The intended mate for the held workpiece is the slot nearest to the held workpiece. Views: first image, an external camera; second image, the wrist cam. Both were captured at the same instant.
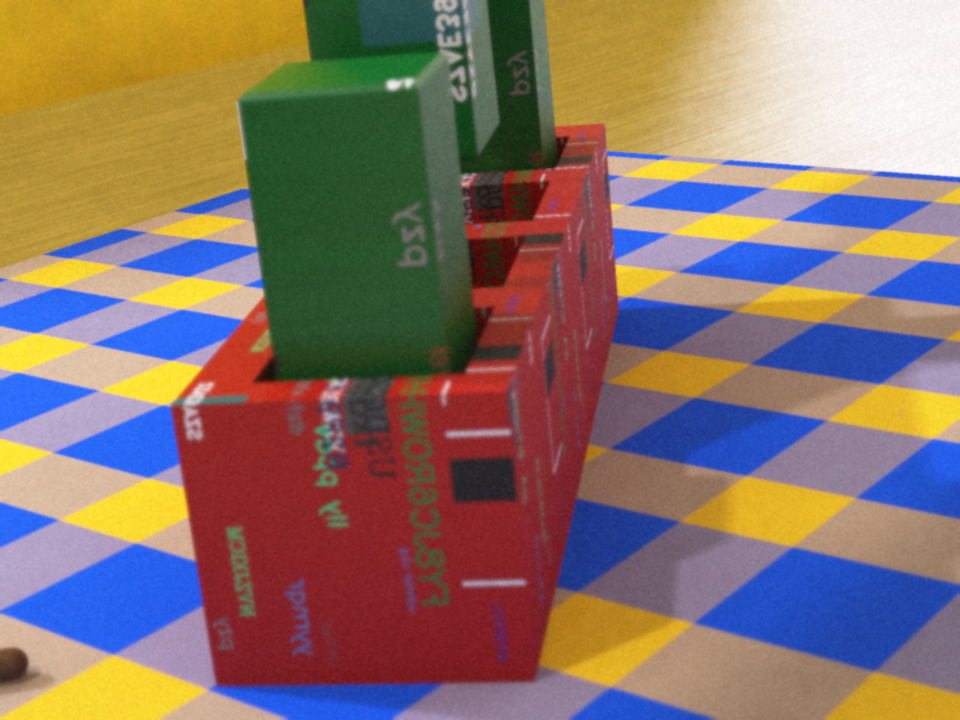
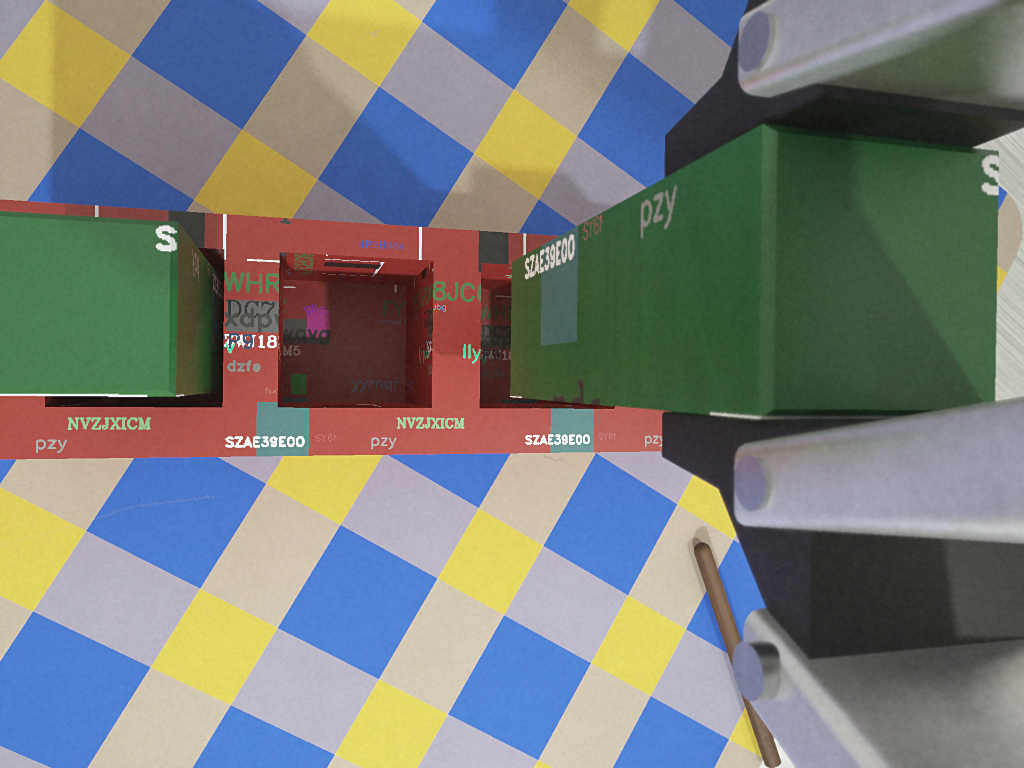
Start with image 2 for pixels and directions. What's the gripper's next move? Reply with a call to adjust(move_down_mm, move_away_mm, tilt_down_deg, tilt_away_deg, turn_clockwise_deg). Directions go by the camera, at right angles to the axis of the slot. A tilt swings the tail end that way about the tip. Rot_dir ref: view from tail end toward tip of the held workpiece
adjust(0.3, 1.6, 0, 0, 0)
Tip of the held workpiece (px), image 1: (415, 149)
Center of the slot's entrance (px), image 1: (425, 265)
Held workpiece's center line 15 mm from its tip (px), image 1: (405, 60)
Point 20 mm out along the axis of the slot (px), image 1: (413, 149)
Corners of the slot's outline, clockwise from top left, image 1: (356, 245), (526, 235), (503, 287), (317, 296)
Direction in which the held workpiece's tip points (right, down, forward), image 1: [0.10, 0.94, 0.32]
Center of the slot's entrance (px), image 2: (549, 337)
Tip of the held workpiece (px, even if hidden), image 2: (573, 331)
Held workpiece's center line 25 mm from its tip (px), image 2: (625, 322)
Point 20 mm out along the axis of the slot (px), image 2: (581, 331)
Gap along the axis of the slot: 19.7 mm
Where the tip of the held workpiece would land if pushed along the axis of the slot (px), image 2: (542, 337)
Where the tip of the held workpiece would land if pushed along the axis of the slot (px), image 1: (427, 262)
